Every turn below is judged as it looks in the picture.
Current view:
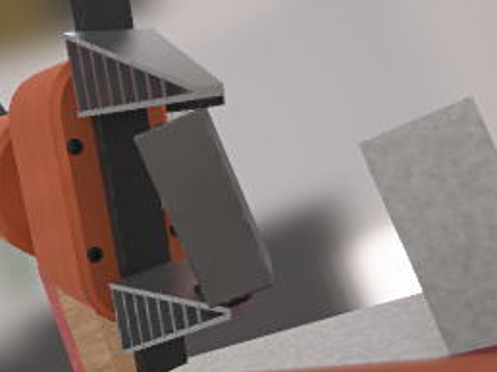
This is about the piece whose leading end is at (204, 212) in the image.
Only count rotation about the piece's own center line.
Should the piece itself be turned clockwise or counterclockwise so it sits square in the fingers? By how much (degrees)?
Clockwise, 15°
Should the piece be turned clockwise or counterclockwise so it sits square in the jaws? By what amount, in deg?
Clockwise, 15°
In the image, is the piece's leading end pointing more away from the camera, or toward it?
Toward
